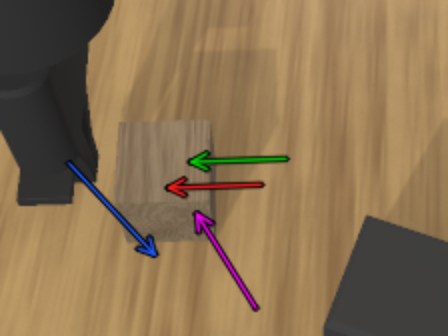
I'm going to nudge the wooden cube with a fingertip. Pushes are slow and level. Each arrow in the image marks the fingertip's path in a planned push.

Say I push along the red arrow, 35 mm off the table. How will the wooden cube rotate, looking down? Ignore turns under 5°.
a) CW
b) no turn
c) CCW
a
